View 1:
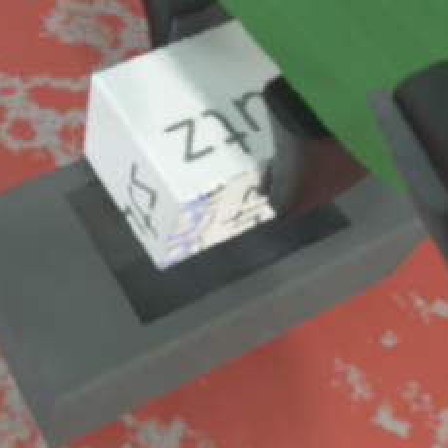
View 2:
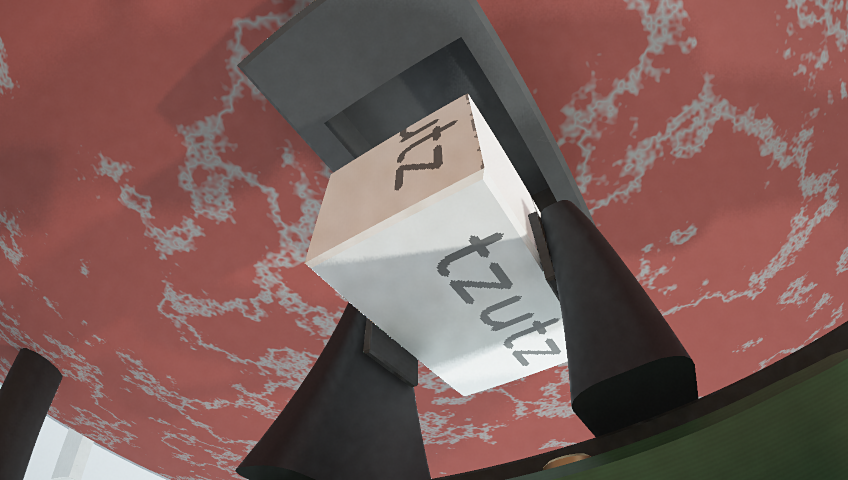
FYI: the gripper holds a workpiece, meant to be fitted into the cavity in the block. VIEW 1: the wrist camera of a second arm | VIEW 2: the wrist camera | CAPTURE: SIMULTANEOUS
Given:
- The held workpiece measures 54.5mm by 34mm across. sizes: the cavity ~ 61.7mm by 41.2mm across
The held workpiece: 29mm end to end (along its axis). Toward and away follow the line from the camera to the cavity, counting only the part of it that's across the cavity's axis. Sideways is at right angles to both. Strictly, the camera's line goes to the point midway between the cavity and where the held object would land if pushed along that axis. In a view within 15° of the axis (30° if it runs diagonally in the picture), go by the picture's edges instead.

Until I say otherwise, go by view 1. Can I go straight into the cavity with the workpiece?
Yes. It's lined up and straight, so guide it straight in.
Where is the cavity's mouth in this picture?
(206, 209)
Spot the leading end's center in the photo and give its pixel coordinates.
(221, 165)
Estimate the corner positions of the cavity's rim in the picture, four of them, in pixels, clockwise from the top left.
(62, 193), (258, 109), (352, 224), (143, 326)
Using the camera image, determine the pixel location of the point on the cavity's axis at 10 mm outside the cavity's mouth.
(213, 188)
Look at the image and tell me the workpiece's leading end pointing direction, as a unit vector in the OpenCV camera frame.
[0.00, 0.51, 0.86]
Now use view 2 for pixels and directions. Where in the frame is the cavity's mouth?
(453, 169)
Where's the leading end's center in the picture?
(462, 220)
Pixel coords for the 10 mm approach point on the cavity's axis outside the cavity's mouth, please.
(455, 190)
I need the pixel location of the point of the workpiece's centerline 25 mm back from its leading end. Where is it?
(470, 301)
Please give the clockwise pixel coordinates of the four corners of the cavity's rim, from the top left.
(323, 123), (461, 36), (562, 212), (447, 265)
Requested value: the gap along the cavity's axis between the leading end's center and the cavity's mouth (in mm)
22 mm
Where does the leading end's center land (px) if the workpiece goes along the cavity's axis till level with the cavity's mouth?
(456, 170)
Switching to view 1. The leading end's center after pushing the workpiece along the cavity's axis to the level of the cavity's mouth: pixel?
(204, 211)
